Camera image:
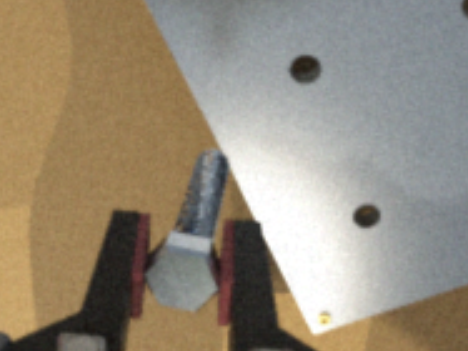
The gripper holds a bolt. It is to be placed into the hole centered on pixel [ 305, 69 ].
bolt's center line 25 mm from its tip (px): x=199, y=215

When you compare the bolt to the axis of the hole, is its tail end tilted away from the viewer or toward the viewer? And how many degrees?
7° toward

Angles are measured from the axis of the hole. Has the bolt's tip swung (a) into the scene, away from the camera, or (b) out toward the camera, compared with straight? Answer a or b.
a
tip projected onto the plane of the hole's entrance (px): x=218, y=98
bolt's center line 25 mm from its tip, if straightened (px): x=207, y=228
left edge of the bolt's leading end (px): x=196, y=164

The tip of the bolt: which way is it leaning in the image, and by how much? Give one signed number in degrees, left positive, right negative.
-3°

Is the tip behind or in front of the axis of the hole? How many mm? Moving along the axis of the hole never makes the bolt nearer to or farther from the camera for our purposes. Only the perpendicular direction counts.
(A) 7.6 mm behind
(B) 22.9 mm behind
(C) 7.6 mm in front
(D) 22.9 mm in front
A

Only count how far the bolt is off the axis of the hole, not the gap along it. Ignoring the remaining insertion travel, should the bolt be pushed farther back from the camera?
No.
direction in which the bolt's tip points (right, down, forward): [0.14, -0.43, 0.89]
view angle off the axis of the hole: 24°
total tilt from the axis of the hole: 8°
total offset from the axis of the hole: 24.2 mm
